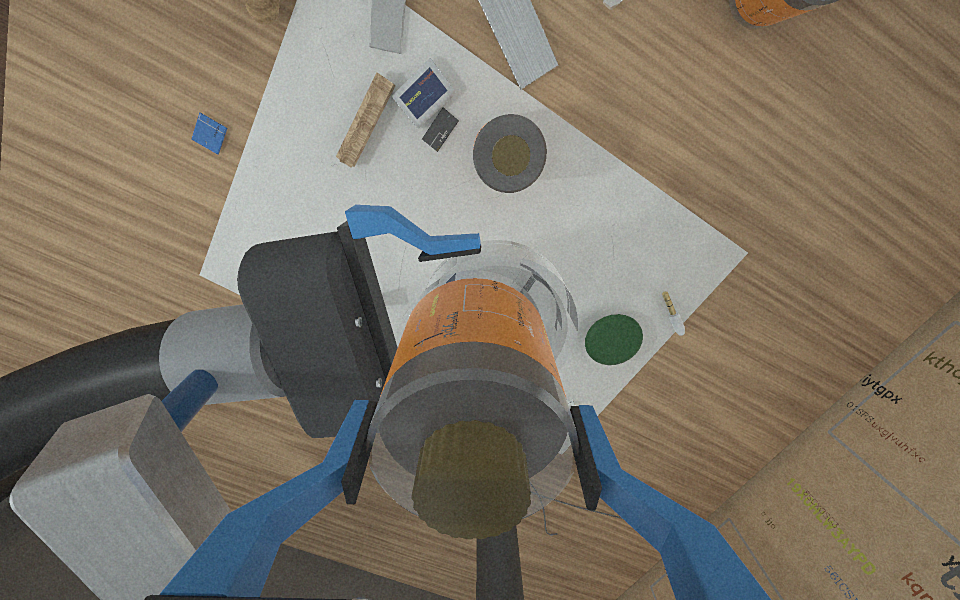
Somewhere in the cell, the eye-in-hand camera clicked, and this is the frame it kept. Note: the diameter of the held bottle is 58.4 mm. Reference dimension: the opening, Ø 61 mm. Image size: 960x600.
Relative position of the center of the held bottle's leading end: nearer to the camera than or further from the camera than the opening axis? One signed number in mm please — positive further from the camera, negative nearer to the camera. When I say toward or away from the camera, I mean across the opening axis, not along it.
-6
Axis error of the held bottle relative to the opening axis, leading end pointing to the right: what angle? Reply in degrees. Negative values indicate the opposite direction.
+1
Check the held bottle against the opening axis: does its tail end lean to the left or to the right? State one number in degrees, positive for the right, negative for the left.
-1
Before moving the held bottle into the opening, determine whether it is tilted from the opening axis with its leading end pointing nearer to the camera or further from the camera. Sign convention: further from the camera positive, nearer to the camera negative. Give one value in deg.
0
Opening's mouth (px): [497, 331]
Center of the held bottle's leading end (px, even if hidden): [475, 331]
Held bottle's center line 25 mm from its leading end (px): [474, 362]
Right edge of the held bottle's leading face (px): [537, 327]
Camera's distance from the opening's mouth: 18.5 cm
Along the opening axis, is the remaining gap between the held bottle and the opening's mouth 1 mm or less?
No
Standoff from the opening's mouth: 9 mm
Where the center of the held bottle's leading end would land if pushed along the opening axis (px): [475, 321]
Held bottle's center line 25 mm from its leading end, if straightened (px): [475, 363]
